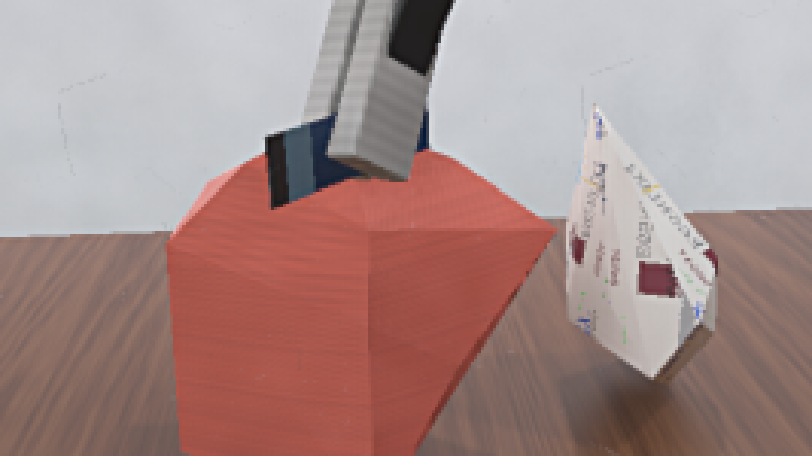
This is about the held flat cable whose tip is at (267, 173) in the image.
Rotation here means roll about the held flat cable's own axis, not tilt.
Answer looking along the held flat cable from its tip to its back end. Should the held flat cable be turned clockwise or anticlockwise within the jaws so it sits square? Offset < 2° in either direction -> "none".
Anticlockwise
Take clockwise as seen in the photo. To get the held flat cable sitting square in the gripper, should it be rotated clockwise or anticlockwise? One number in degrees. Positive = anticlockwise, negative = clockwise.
9
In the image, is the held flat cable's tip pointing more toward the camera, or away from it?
Toward
